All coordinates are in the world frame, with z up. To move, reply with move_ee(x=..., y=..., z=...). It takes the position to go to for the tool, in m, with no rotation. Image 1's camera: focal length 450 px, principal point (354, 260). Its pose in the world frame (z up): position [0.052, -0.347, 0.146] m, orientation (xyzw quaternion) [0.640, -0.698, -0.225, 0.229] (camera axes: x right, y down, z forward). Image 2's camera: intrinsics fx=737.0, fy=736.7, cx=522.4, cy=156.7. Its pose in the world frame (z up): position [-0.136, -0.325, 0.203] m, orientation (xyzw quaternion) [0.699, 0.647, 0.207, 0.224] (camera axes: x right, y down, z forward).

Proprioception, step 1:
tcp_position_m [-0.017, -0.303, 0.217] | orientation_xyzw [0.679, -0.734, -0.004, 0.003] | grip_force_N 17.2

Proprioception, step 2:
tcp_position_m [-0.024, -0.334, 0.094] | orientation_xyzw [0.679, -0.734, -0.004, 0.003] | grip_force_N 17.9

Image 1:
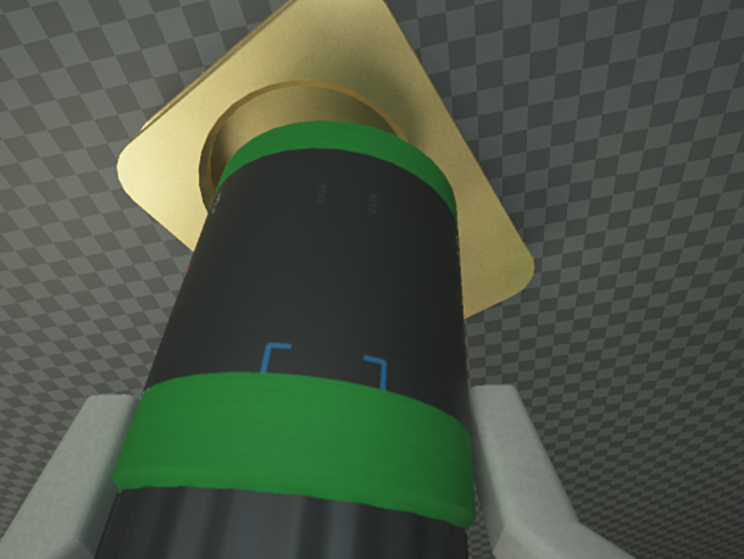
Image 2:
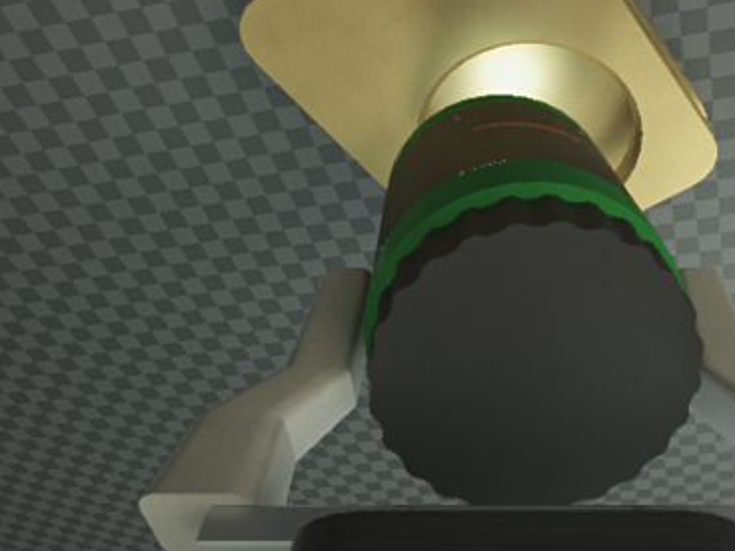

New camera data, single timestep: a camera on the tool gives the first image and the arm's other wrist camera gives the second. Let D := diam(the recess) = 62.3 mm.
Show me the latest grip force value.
17.9 N
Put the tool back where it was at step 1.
move_ee(x=-0.017, y=-0.303, z=0.217)
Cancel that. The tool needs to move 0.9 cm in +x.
move_ee(x=-0.015, y=-0.334, z=0.094)
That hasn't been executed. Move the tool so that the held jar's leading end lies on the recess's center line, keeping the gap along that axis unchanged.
move_ee(x=-0.029, y=-0.325, z=0.094)
